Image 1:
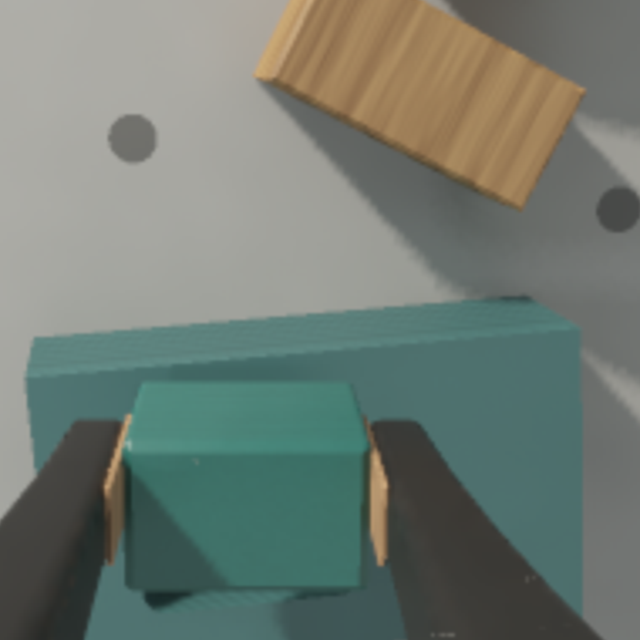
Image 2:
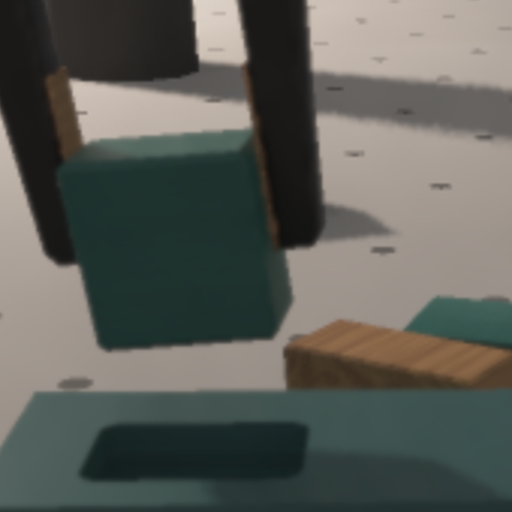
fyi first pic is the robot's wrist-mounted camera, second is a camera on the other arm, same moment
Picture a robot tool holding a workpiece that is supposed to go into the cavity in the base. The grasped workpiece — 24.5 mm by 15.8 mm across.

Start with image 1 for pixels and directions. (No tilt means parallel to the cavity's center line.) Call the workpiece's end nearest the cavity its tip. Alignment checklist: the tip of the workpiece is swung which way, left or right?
right
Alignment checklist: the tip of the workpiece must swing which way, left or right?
left
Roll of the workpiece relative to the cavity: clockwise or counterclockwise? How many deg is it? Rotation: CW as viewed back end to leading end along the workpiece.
4° clockwise
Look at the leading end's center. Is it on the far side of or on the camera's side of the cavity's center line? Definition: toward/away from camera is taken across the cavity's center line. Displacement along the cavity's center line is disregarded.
Camera's side
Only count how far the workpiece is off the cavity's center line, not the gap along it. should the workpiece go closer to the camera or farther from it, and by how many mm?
farther from the camera, 14.6 mm
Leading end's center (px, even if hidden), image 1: [247, 446]
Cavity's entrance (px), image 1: [250, 531]
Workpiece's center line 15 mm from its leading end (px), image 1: [246, 486]
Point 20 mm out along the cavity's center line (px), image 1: [268, 591]
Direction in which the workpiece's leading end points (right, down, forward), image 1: [-0.01, -0.26, 0.97]
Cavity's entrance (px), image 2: [198, 450]
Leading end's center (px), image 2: [200, 329]
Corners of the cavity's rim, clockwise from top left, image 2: [102, 423], [311, 421], [301, 479], [73, 481]
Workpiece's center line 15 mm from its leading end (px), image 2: [178, 222]
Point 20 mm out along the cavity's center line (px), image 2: [184, 306]
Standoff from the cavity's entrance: 12.0 mm
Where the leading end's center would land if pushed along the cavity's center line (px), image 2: [207, 409]
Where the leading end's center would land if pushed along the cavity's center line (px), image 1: [237, 419]
